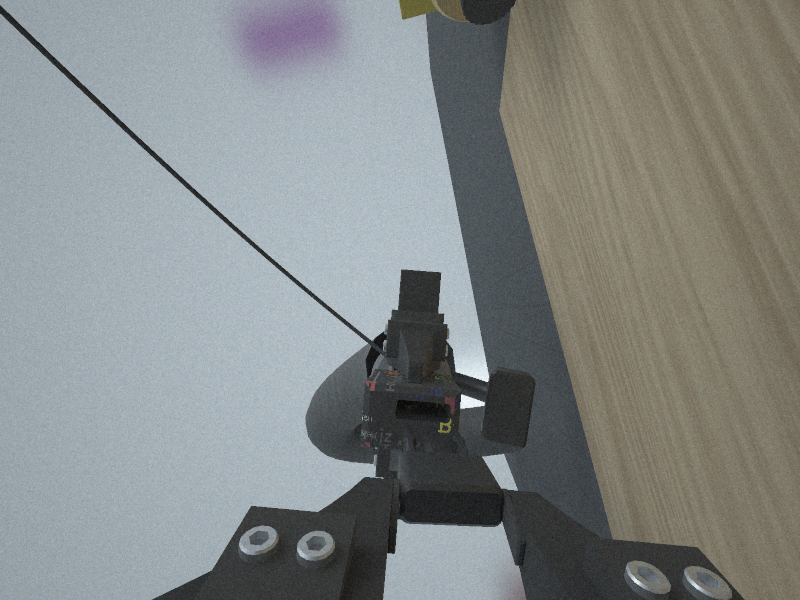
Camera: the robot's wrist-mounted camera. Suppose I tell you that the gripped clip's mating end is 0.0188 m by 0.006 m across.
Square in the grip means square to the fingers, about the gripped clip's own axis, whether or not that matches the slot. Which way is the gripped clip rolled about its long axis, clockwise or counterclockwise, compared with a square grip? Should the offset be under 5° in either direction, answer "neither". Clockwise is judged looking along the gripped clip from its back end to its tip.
neither
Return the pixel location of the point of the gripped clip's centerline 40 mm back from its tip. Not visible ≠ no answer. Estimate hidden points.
(449, 497)
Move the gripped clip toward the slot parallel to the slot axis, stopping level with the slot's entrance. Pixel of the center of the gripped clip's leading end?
(428, 426)
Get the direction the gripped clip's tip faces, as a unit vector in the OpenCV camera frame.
[-0.04, -0.01, 1.00]
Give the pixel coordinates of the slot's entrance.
(423, 411)
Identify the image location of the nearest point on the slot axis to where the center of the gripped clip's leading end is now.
(424, 418)
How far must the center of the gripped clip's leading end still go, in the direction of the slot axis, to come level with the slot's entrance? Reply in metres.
Can't tell exactly from nearly end-on: probably 0.0020 to 0.0180 m. A look from the side would help.
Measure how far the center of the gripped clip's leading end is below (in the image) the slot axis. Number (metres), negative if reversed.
+0.0054
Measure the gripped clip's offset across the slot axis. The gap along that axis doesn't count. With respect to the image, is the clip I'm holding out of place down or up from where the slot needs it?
down
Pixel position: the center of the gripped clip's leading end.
(430, 435)
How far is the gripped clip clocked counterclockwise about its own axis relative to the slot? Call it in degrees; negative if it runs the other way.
+1
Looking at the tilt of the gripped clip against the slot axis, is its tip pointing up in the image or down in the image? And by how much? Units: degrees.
up, 4°
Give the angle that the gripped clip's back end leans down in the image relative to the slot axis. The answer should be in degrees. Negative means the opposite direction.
+4
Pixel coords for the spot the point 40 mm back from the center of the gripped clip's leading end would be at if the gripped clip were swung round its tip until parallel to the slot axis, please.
(439, 486)
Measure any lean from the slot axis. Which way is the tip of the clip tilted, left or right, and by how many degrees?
Left, 3 degrees
